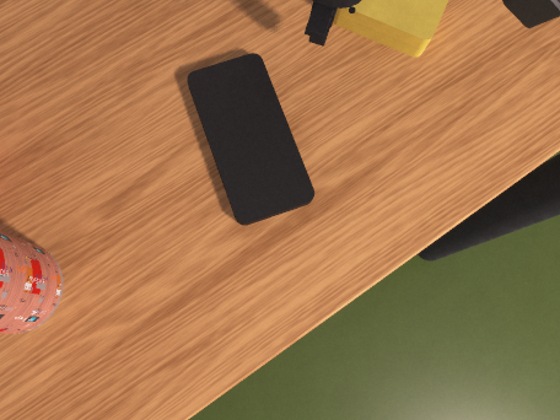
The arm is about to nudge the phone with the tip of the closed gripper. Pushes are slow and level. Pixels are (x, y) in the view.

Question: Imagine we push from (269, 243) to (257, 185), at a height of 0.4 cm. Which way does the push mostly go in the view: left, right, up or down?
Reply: up

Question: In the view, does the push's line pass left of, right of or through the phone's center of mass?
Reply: Through it

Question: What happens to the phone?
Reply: It slides along with almost no turn.
